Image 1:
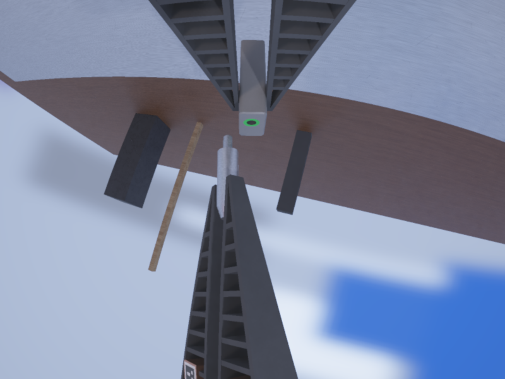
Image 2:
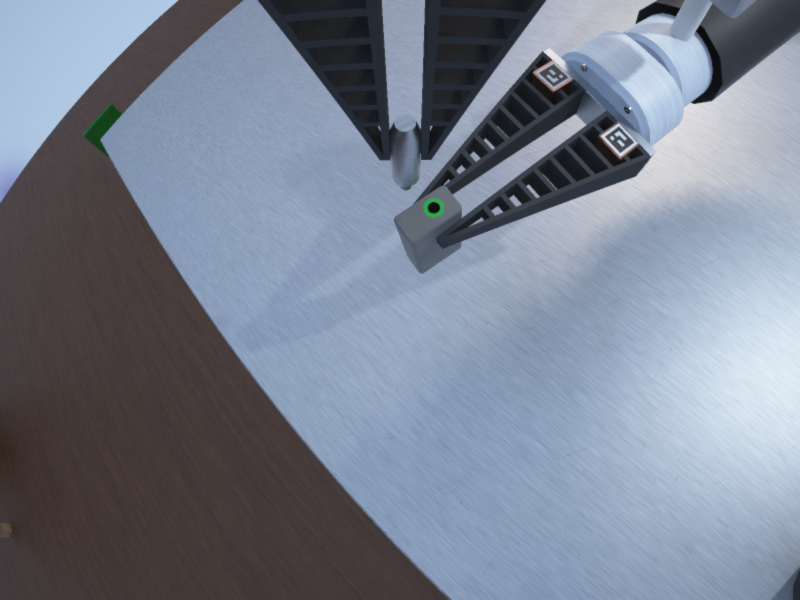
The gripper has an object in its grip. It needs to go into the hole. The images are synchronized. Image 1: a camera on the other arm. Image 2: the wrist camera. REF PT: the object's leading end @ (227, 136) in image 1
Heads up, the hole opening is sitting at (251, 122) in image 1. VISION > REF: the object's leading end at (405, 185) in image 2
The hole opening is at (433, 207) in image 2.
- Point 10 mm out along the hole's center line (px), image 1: (251, 137)
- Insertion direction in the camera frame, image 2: [0.12, 0.19, 0.97]
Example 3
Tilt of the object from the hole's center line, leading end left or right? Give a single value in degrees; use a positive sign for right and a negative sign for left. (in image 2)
-6
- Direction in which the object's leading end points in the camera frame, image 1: [-0.04, -0.93, 0.36]
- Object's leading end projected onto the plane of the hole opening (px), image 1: (228, 126)
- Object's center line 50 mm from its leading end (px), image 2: (405, 125)
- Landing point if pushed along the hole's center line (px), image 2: (407, 192)
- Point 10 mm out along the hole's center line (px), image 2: (432, 199)
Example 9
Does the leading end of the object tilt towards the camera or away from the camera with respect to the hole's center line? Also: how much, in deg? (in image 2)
Towards, 1 degree
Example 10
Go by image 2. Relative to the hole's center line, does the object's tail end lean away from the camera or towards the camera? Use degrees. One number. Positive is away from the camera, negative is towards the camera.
1
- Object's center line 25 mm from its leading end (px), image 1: (227, 173)
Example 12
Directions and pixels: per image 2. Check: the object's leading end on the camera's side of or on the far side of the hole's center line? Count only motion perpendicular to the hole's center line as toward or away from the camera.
Far side
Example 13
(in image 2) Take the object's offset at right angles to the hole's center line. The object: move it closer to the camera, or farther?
Closer
